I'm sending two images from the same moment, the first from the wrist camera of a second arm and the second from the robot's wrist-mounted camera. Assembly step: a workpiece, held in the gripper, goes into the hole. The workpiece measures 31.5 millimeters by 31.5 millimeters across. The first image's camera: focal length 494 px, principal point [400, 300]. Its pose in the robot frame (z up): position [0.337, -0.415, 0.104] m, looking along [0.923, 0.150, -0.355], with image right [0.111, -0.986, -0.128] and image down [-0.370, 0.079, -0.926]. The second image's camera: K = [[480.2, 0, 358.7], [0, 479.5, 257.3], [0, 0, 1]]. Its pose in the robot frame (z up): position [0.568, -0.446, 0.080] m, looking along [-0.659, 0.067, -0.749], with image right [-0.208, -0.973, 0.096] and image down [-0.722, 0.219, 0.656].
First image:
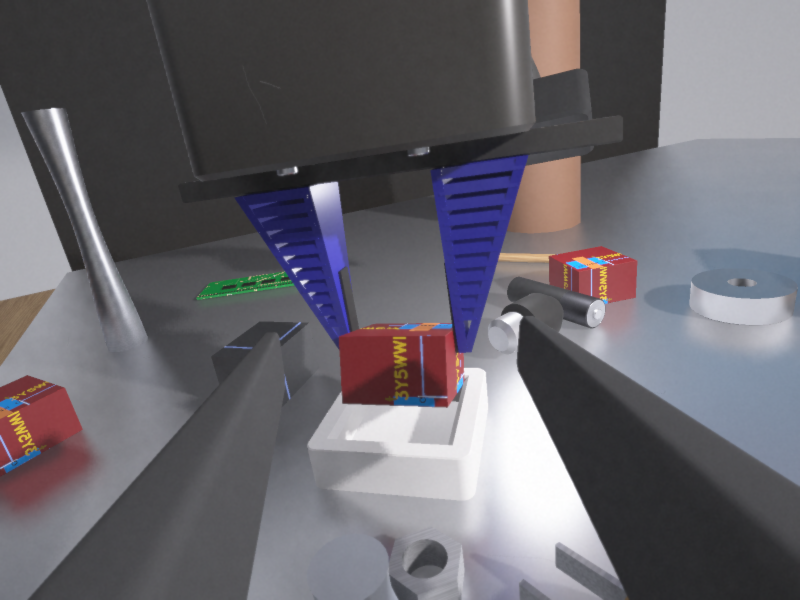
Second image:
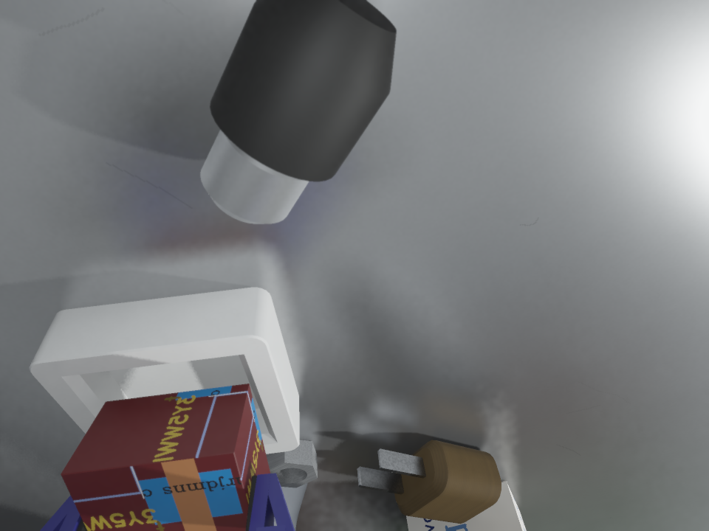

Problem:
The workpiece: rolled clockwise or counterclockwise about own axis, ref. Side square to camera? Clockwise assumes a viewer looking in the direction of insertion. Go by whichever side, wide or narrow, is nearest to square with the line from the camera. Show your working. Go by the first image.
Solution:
Across its leading end, its midline runs from [360, 390] to [457, 393]
Square to the camera, that would run from [357, 394] to [457, 390]
So it's rolled about 16° clockwise
Answer: Clockwise
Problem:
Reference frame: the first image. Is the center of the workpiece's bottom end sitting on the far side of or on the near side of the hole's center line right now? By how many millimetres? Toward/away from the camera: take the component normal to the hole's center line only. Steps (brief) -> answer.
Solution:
The first image: leading end at [407, 392], hole at [403, 404]
The second image: leading end at [194, 445], hole at [182, 413]
Let g be the gap along the axis, d the offset away from the first image's camera, and s the offset to the right in the first image
s ≈ 2.0 mm
In the first image it looks 3.6 mm out along the axis: 0.84 g + 0.54 d = 3.6
In the second image it looks 6.8 mm out along the axis: 0.86 g - 0.38 d - 0.34 s = 6.8
Solving: g = 6.9 mm, d = -4.1 mm
Answer: 4.1 mm to the near side
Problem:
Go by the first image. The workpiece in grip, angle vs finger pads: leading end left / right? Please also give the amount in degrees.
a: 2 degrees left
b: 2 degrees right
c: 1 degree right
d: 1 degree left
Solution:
a
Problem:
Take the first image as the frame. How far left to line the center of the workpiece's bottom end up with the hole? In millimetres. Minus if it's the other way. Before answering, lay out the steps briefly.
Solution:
Leading end at [407, 392], hole at [403, 404]
Gap along the axis ≈ 6.9 mm
Pushed straight in, it lands at [410, 410]
Its miss has a component of 6.1 px right
Scale that way ≈ 3.08 px/mm
Offset = 6.1 / 3.08 = 2.0 mm
Answer: 2.0
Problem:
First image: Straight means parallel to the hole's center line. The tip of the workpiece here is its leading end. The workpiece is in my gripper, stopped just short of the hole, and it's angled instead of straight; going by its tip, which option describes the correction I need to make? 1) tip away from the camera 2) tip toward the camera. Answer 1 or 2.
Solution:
1
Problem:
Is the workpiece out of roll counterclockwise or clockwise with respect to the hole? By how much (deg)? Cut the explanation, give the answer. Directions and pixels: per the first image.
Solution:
0 degrees
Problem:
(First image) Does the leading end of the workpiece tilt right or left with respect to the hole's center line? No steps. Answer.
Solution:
Left
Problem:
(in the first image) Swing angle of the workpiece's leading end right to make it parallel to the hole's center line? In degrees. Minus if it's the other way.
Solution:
6
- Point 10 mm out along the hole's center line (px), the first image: [399, 378]
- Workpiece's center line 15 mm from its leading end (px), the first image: [405, 345]
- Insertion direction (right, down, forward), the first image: [0.13, 0.93, 0.36]
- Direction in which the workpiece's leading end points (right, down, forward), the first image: [0.04, 1.00, 0.06]
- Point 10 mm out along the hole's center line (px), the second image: [174, 453]
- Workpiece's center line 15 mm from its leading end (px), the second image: [177, 501]
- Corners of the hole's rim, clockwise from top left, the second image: [75, 380], [237, 361], [268, 440], [136, 457]
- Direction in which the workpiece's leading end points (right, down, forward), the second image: [-0.07, -0.39, 0.92]
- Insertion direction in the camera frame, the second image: [-0.10, -0.66, 0.75]
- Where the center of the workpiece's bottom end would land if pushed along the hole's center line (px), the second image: [199, 419]
